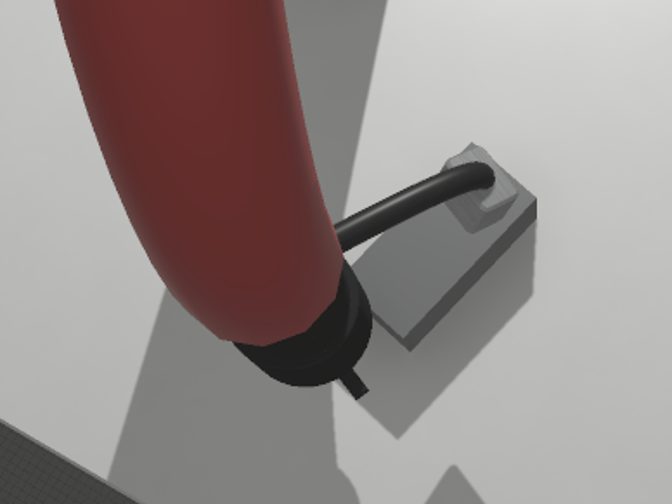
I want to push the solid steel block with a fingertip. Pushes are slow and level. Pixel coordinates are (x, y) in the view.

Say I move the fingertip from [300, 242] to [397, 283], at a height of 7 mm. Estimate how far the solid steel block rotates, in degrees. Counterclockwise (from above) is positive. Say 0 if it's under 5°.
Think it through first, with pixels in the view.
In the view, it goes mostly right.
The center of mass is at [440, 247]. Projected to the push's height, it's at [442, 253].
The push's line passes below the center of mass.
Pushing right, below the center of mass, turns it counterclockwise.
Answer: 30
